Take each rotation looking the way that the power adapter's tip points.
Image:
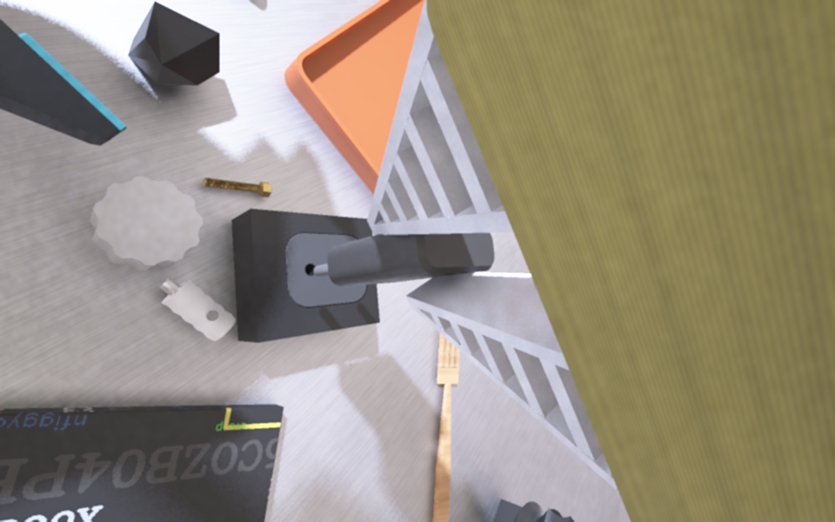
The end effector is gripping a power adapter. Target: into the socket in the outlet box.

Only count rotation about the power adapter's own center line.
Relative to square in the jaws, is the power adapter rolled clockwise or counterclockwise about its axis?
clockwise
